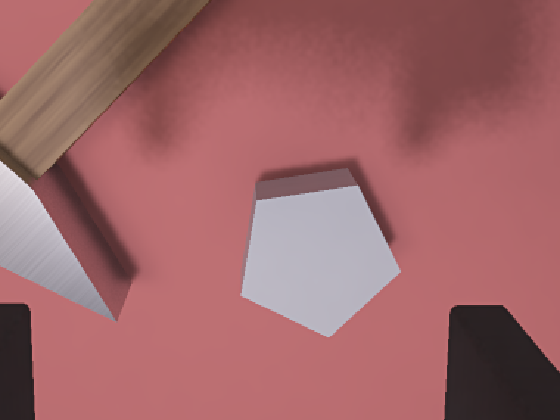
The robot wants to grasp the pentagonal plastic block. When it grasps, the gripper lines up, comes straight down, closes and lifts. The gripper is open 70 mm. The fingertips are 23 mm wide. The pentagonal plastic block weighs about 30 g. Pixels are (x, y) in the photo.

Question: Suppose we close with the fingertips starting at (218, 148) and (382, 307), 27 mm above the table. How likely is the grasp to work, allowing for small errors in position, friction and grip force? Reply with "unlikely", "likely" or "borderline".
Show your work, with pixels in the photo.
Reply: Way in: clear.
Between the pads: nothing. They close 8 mm short of it.
Answer: unlikely
